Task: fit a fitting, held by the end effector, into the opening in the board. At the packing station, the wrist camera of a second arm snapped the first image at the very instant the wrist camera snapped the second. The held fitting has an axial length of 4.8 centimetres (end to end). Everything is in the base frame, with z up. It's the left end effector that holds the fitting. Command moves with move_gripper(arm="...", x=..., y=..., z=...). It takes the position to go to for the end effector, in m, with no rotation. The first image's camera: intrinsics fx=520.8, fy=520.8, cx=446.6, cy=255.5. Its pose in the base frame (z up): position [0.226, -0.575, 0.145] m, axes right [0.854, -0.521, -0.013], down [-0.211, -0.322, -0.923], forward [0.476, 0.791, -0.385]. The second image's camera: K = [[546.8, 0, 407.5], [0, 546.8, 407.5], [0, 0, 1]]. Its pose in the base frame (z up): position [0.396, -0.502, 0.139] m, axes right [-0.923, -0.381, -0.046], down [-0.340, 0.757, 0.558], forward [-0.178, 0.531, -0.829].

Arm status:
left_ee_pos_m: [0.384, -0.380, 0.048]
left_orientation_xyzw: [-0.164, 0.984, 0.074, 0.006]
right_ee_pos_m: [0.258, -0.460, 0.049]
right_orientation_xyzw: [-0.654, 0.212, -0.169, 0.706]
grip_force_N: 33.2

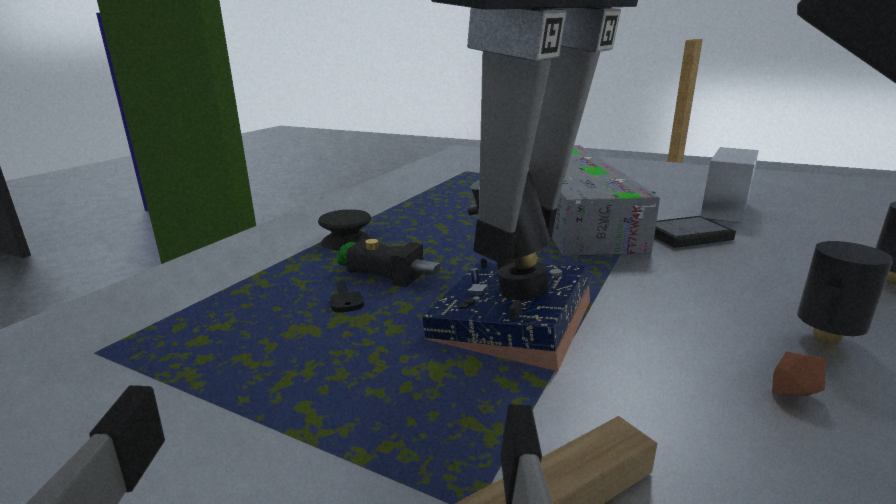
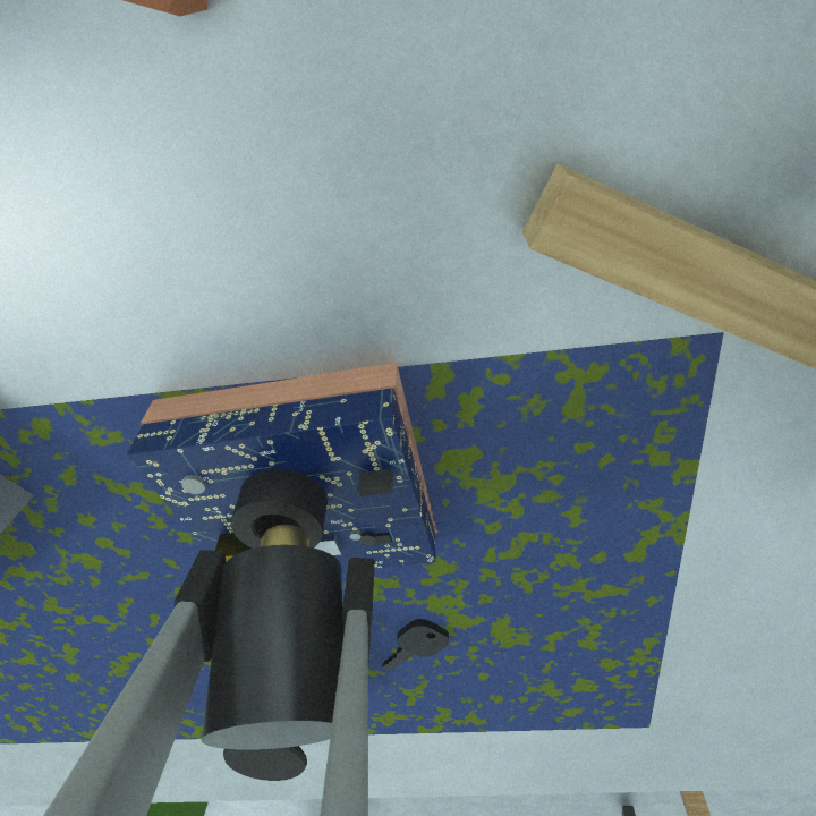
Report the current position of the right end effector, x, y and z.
[0.258, -0.460, 0.049]
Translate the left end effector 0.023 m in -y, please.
move_gripper(arm="left", x=0.384, y=-0.403, z=0.048)
